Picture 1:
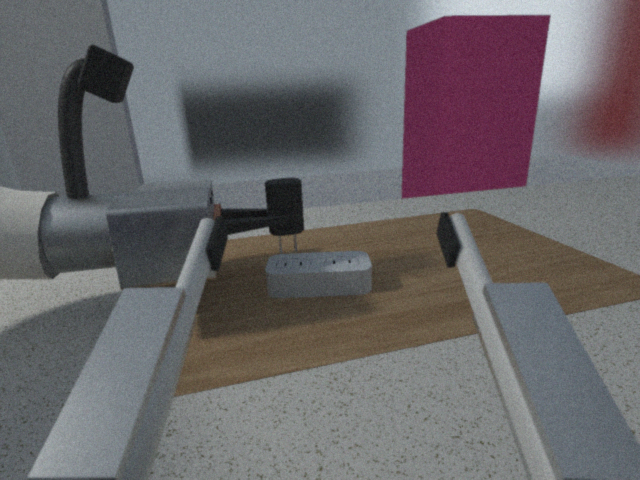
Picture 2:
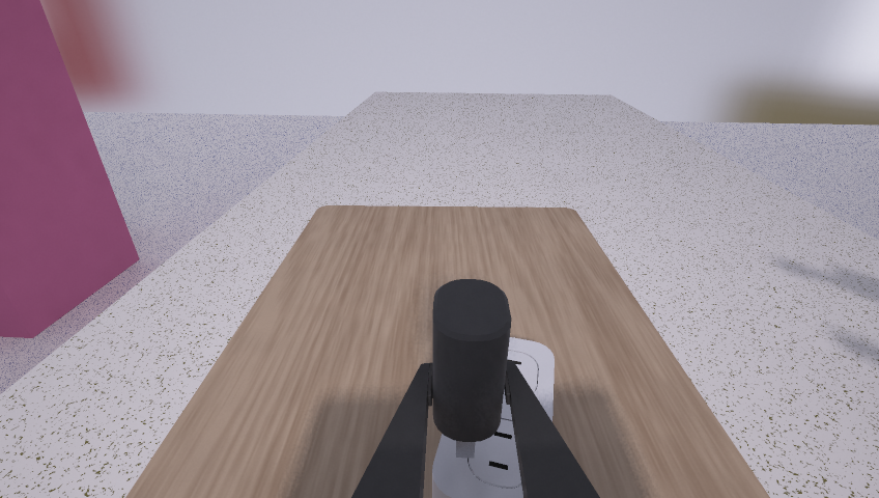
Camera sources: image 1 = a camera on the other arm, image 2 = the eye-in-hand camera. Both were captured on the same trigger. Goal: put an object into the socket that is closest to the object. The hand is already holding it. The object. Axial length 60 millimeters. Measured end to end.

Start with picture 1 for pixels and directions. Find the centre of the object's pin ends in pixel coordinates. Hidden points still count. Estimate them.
(288, 251)
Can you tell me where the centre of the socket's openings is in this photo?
(293, 264)
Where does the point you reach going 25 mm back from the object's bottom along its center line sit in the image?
(286, 223)
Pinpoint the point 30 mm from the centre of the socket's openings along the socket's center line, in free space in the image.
(290, 229)
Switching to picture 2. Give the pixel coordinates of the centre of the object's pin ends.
(464, 440)
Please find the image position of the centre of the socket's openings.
(500, 449)
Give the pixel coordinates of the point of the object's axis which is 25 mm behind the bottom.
(466, 390)
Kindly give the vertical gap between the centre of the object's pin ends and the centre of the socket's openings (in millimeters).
6.3
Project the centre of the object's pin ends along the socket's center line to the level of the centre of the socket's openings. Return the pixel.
(463, 451)
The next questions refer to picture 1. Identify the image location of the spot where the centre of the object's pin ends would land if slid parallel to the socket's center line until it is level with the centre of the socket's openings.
(288, 258)
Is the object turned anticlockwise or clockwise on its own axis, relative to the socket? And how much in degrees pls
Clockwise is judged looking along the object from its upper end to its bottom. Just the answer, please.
13.3° anticlockwise
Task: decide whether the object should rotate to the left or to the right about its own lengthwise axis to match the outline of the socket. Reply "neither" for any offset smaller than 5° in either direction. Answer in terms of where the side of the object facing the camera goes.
left
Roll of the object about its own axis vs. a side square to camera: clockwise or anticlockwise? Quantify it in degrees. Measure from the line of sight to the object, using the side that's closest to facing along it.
Hard to tell from this view: probably between 5.0° anticlockwise and 33.0° anticlockwise. A closer look or another angle would help.
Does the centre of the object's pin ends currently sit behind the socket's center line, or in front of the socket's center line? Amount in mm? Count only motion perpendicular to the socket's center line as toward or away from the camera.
13.4 mm behind
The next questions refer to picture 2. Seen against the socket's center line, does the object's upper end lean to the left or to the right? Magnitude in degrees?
0.0°
